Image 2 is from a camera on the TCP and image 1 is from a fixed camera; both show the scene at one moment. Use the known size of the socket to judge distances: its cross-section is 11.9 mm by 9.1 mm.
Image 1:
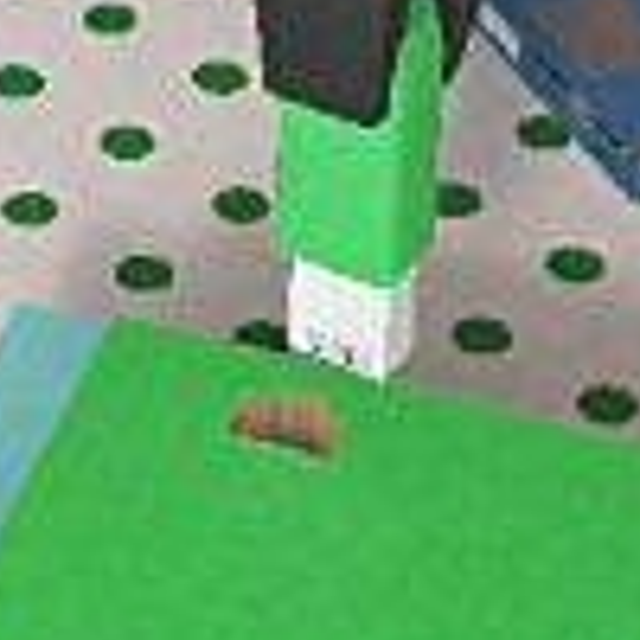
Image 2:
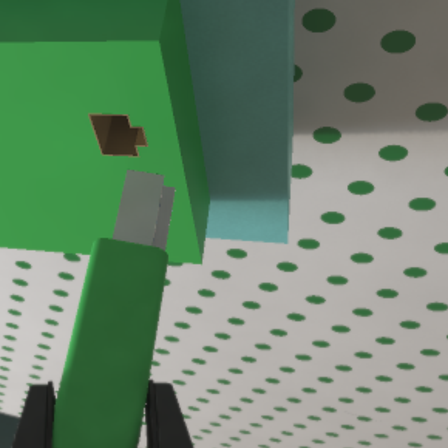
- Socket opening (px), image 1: (286, 425)
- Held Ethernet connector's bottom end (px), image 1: (350, 349)
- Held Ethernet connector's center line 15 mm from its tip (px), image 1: (354, 243)
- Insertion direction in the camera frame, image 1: [0.06, 0.87, 0.49]
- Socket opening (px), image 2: (114, 135)
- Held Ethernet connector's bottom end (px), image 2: (144, 189)
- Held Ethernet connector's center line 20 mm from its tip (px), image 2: (125, 288)
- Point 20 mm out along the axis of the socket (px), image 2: (92, 228)
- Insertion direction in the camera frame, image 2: [0.21, -0.79, 0.58]
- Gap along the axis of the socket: 8 mm
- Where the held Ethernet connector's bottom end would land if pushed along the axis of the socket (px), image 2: (151, 154)
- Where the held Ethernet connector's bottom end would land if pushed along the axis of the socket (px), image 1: (348, 403)
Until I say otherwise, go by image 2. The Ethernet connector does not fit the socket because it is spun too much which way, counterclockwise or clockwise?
clockwise
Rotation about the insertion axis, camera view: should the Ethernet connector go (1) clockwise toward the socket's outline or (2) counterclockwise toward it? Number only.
2
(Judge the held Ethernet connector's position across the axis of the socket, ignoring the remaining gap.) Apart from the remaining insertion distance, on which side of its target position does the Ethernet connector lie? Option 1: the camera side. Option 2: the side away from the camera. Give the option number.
2
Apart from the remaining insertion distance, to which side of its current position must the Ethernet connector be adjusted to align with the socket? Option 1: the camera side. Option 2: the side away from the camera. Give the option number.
1
